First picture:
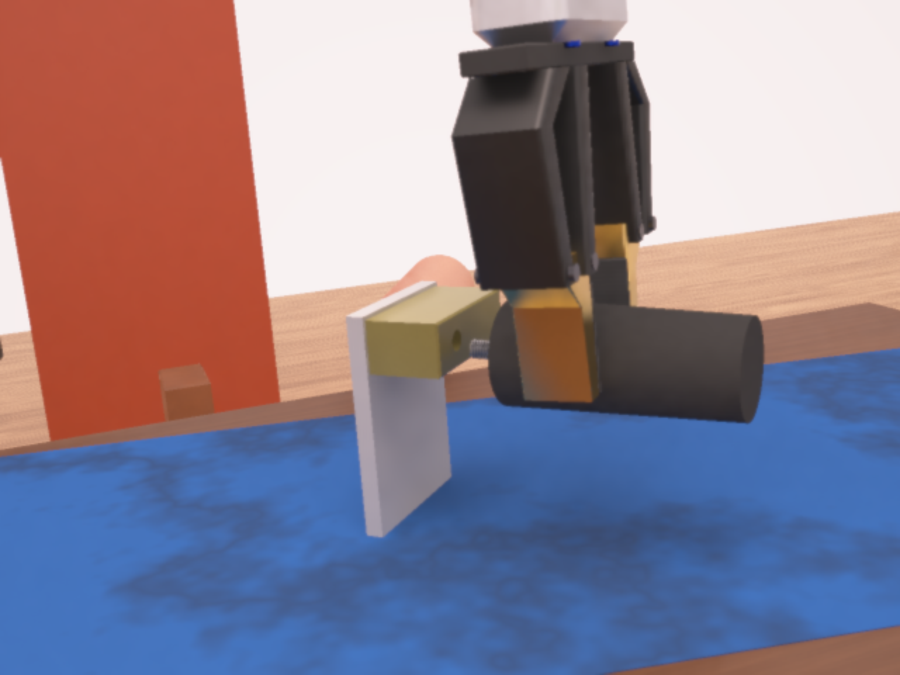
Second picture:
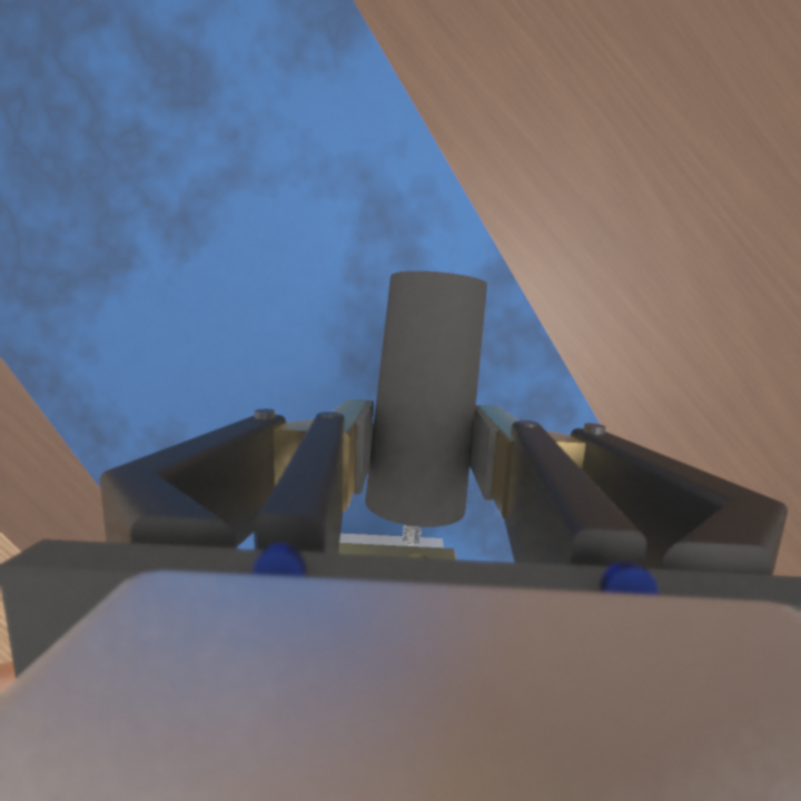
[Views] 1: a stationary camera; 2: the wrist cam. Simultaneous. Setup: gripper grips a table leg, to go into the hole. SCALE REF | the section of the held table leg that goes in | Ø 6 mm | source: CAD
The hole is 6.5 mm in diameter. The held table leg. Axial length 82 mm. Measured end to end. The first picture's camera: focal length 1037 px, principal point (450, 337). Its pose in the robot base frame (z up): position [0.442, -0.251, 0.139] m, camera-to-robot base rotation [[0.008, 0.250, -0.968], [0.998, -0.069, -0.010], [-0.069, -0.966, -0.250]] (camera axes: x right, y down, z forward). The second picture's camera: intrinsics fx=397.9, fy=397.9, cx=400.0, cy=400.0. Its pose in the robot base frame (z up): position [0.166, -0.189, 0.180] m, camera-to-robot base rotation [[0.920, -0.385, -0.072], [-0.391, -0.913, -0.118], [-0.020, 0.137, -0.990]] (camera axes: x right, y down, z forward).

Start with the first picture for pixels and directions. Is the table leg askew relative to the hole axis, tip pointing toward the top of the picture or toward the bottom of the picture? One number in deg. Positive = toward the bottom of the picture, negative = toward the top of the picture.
-1

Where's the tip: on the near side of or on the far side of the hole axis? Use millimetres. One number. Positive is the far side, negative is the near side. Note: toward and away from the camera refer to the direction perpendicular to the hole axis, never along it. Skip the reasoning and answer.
+3.2

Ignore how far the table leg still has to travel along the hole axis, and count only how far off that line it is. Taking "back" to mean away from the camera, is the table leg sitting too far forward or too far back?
too far back

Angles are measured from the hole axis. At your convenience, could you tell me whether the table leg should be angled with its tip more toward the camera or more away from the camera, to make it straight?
Toward

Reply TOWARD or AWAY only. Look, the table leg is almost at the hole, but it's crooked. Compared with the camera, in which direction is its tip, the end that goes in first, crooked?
AWAY
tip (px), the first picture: (473, 349)
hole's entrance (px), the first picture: (456, 340)
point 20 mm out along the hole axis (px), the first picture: (519, 343)
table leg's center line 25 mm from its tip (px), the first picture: (550, 354)
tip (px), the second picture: (411, 541)
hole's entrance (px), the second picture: (418, 558)
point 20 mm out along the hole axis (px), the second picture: (421, 498)
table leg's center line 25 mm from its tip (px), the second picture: (418, 466)
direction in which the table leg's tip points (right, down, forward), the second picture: [-0.09, 0.99, 0.14]
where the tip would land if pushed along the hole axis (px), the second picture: (410, 553)
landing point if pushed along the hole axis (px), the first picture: (460, 348)

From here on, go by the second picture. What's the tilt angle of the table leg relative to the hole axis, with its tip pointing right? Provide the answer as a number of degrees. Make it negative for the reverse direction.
-3
